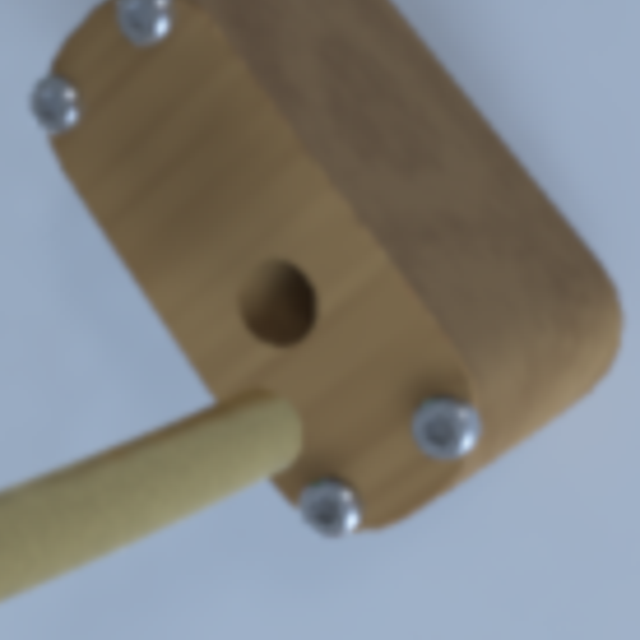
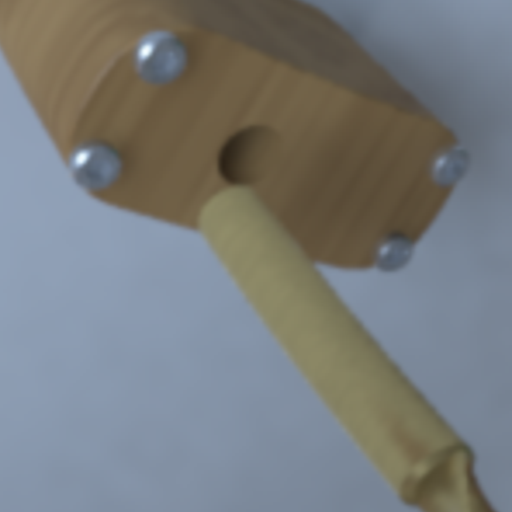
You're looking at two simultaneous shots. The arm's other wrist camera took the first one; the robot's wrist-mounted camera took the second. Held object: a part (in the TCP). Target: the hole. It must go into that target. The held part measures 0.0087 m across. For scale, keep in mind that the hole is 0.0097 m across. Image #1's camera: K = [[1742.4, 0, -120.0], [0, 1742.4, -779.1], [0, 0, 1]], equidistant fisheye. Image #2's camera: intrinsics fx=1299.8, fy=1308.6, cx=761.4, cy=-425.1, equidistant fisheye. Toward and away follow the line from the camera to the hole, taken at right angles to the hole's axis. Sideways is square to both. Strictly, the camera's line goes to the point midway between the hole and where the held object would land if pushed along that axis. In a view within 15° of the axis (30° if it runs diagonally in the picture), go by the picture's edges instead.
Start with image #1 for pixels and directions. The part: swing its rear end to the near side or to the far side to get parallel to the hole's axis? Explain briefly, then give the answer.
If it were straight, the part would be seen about 38° from end-on
It's seen about 37° from end-on
Its rear end leans 38 - 37 = 1° to the near side, so its leading end points to the far side
Answer: far side
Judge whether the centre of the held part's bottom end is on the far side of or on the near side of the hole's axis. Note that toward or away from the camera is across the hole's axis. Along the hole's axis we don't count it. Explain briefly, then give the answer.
Image #1: leading end at (266, 428), hole at (277, 303)
Image #2: leading end at (228, 211), hole at (250, 155)
Let g be the gap along the axis, d the offset away from image #1's camera, and s the offset downward in image #1
s ≈ 11.3 mm
In image #1 it looks 5.2 mm out along the axis: 0.6 g + 0.8 d - 0.04 s = 5.2
In image #2 it looks 3.4 mm out along the axis: 0.71 g - 0.15 d - 0.69 s = 3.4
Solving: g = 14.9 mm, d = -4.1 mm
Answer: near side
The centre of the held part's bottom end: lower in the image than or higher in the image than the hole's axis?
lower
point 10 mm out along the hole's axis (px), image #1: (218, 326)
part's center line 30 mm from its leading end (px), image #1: (56, 522)
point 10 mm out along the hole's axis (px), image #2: (287, 200)
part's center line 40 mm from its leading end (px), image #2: (416, 451)
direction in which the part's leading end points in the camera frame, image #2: [-0.70, -0.26, 0.66]
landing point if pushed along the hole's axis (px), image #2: (175, 141)
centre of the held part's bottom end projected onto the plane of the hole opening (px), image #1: (352, 386)
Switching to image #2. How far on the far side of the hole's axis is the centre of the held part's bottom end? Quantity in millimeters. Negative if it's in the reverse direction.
-10.0
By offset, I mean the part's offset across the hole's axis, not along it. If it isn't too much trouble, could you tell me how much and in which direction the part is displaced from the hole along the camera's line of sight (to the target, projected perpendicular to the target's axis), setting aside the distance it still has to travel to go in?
10.0 mm toward the camera
